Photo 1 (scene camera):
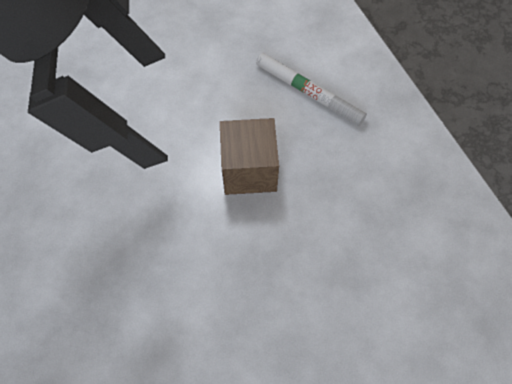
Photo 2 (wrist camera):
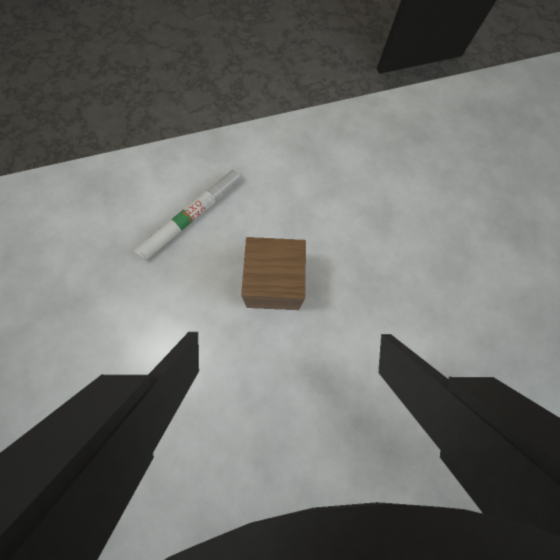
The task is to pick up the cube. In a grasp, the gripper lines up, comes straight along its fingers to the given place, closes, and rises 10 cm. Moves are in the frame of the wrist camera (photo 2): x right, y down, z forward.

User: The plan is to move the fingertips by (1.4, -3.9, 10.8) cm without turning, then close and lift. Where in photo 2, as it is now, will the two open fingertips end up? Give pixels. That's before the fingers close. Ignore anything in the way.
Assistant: (249, 278) and (351, 279)

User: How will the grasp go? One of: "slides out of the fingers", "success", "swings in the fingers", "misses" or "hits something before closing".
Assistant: hits something before closing
